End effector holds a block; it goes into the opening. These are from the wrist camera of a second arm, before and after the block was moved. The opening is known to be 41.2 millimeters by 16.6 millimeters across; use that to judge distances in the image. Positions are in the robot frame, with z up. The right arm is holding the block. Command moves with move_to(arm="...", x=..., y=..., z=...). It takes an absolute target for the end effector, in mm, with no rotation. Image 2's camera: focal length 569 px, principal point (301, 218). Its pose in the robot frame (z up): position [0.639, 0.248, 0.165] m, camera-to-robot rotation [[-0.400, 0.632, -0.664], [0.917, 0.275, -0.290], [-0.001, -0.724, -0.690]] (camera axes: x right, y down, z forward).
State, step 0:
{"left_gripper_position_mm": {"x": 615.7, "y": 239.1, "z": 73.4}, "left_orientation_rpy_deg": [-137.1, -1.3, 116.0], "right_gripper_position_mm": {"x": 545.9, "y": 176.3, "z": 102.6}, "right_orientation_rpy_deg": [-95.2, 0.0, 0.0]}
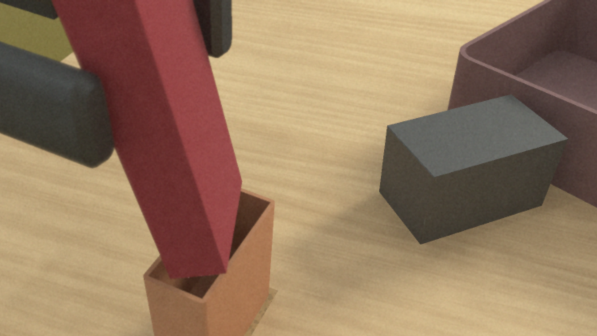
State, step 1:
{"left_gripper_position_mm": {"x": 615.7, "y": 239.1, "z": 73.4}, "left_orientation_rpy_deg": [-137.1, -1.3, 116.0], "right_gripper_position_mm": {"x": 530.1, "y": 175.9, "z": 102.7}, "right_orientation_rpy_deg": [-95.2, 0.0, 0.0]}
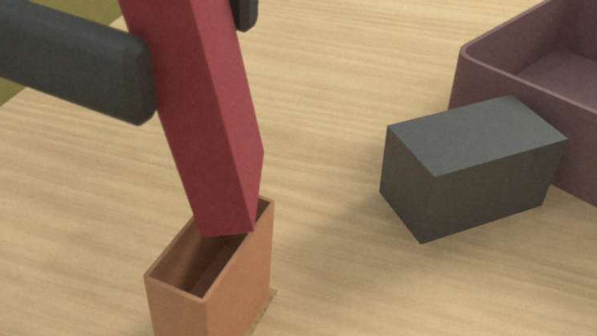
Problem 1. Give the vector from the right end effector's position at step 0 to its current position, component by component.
{"x": -15.8, "y": -0.4, "z": 0.1}
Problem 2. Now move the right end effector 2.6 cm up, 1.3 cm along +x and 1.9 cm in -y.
move_to(arm="right", x=543.1, y=156.9, z=128.7)
